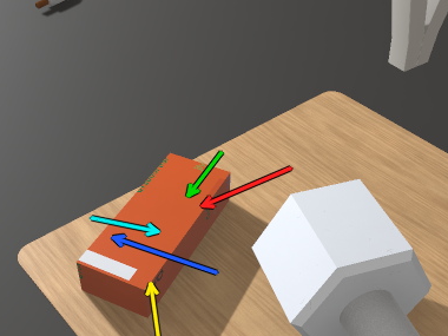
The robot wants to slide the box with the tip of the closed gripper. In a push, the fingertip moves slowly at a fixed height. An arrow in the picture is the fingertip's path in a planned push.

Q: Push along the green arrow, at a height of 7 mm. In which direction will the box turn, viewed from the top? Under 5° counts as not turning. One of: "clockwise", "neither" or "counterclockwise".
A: neither
